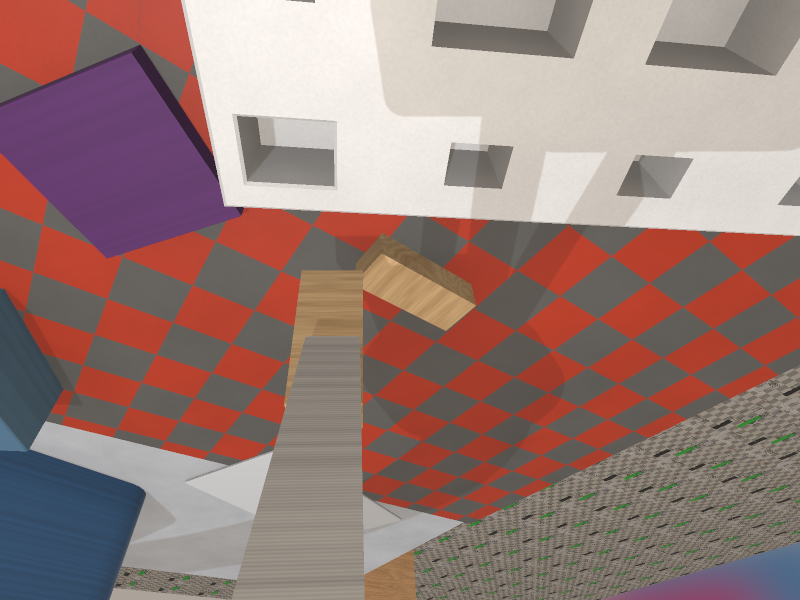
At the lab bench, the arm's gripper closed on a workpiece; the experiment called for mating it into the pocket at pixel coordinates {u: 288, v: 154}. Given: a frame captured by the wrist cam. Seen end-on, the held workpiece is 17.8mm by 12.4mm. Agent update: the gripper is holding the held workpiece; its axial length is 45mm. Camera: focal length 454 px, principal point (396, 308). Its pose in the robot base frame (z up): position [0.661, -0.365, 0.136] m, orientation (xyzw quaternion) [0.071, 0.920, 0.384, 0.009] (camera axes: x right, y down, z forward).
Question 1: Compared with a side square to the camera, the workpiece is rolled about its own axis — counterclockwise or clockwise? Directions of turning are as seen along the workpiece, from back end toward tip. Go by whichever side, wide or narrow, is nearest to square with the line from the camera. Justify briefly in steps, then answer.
Across its tip, its midline runs from (306, 283) to (360, 283)
Square to the camera, that would run from (306, 281) to (360, 285)
So it's rolled about 6° counterclockwise
Answer: Counterclockwise
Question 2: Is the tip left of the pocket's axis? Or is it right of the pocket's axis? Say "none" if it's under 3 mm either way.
Right
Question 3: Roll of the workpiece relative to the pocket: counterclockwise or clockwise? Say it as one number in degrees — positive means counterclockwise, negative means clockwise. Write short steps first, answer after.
Across its tip, its midline runs from (306, 283) to (360, 283)
Matched to the pocket, that would run from (306, 282) to (360, 284)
So it's rolled about 2° counterclockwise
Answer: 2
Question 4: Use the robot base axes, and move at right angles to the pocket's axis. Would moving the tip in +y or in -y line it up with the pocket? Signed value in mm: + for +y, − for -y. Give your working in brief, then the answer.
Move right ≈ -17.1 mm, along [-0.92, 0.38, 0.00]
Move away from the camera ≈ -37.5 mm, along [0.38, 0.92, 0.00]
y: -17.1 × 0.38 + -37.5 × 0.92 = -41.0 mm
Answer: -41.0
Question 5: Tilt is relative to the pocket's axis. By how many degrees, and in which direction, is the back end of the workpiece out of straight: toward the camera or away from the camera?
3°, away from the camera
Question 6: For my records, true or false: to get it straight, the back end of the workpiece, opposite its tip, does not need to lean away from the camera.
True
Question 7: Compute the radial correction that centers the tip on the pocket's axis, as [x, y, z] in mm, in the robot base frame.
[1.5, -41.2, 0.0]
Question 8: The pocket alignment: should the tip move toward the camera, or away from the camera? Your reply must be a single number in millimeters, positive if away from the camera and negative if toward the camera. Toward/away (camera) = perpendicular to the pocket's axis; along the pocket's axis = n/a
-37.5
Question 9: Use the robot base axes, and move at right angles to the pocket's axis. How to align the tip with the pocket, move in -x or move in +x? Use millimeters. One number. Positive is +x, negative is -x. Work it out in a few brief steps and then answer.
Move right ≈ -17.1 mm, along [-0.92, 0.38, 0.00]
Move away from the camera ≈ -37.5 mm, along [0.38, 0.92, 0.00]
x: -17.1 × -0.92 + -37.5 × 0.38 = 1.5 mm
Answer: 1.5
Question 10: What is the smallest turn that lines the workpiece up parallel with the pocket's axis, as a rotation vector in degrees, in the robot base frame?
[3, 0, 0]
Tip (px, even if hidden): (333, 283)
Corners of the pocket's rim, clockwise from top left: (235, 117), (333, 123), (334, 187), (246, 182)
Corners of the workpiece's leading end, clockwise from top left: (304, 270), (360, 270), (361, 296), (307, 296)
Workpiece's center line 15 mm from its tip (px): (331, 321)
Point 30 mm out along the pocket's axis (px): (268, 226)
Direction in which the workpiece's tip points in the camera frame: [-0.05, -0.75, 0.66]
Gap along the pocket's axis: 1.9 mm
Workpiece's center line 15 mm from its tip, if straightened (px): (330, 319)
